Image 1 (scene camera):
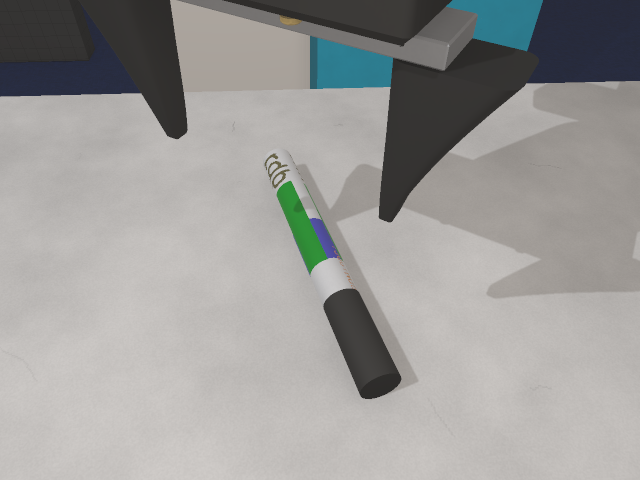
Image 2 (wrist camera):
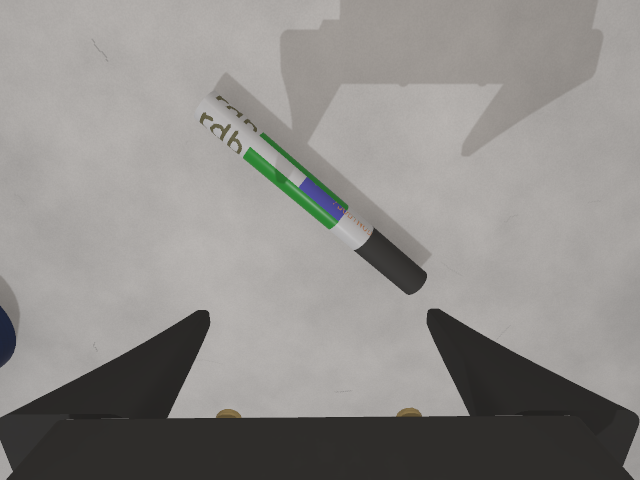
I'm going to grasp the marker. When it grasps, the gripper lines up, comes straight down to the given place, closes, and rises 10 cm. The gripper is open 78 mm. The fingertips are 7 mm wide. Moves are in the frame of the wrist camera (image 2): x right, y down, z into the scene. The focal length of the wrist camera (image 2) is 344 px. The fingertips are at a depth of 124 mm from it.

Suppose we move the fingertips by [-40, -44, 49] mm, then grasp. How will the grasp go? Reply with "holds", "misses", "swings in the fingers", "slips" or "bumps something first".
bumps something first

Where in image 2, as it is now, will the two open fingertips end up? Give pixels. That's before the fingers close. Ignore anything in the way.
[161, 207] and [317, 206]

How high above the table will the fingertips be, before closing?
11 mm

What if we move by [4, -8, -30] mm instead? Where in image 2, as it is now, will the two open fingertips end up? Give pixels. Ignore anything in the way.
[189, 314] and [476, 312]

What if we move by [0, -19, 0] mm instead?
[209, 264] and [426, 263]

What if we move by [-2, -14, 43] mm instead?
[233, 268] and [394, 267]

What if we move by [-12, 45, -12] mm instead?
[161, 465] and [402, 463]

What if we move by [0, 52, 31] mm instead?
[231, 417] and [405, 416]

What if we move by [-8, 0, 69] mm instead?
[234, 290] and [374, 289]

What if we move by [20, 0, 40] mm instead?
[279, 298] and [443, 297]

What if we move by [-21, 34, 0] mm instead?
[150, 411] and [367, 410]
